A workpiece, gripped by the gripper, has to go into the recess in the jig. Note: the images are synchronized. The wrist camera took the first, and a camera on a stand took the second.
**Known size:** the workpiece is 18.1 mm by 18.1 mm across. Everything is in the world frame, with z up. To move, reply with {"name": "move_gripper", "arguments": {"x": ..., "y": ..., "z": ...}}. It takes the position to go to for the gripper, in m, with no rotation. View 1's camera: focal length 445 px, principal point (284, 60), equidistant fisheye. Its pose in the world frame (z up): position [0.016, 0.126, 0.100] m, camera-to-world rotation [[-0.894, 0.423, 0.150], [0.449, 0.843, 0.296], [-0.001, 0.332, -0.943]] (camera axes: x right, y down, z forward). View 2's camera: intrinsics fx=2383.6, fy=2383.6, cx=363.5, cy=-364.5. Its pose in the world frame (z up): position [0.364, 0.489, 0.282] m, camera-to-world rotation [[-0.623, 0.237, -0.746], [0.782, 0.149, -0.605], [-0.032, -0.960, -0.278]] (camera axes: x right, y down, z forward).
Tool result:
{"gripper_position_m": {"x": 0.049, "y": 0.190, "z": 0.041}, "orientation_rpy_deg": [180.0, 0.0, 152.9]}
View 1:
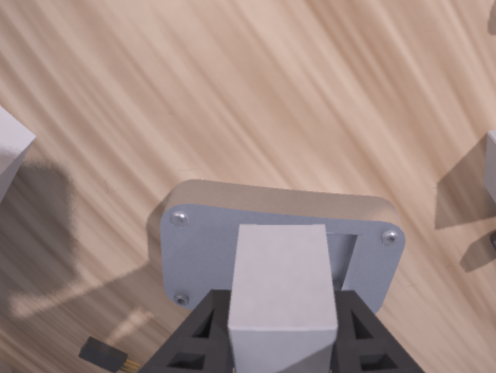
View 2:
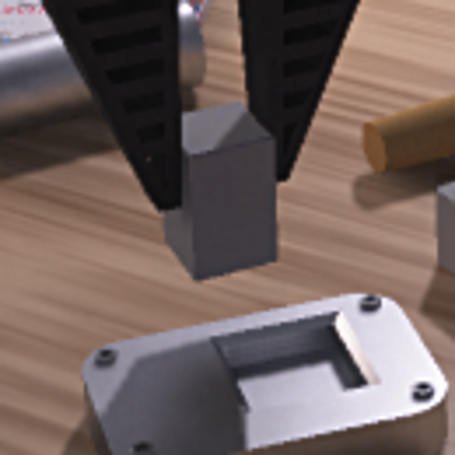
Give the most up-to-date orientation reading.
[180.0, 0.0, 152.9]

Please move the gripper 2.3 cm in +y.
{"name": "move_gripper", "arguments": {"x": 0.049, "y": 0.213, "z": 0.041}}

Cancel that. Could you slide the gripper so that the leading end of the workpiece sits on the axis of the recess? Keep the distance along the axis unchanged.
{"name": "move_gripper", "arguments": {"x": 0.052, "y": 0.212, "z": 0.041}}
